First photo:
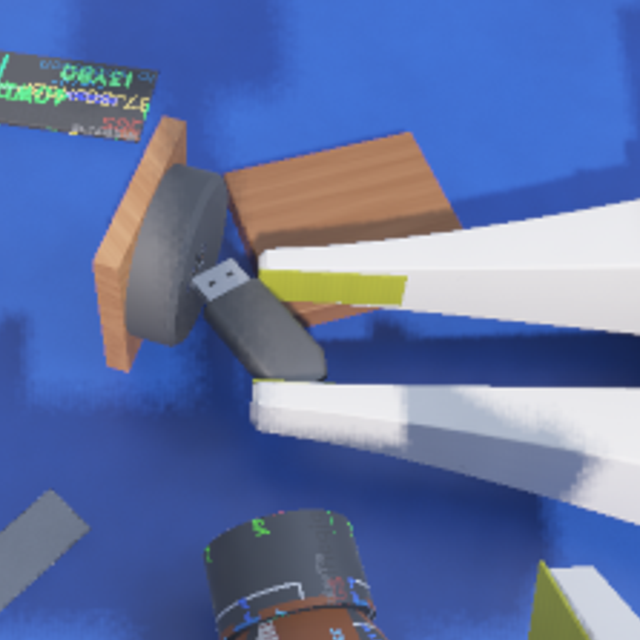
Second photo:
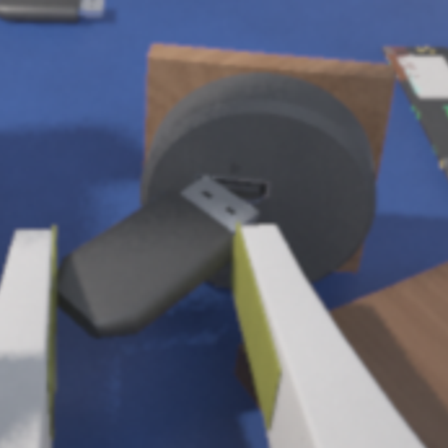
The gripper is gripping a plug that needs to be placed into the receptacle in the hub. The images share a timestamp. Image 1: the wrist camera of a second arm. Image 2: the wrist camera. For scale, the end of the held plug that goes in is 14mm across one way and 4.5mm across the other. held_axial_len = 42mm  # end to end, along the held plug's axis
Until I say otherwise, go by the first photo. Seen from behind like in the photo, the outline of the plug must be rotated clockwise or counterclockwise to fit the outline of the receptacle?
counterclockwise
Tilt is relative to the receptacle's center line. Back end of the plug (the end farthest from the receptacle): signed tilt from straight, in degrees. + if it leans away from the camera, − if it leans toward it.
-16.6°
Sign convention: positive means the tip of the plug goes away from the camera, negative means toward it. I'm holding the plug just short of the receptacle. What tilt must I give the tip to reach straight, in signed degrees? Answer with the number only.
-16.6
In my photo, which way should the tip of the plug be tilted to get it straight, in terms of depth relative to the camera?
Toward the camera
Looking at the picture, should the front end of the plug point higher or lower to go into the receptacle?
lower
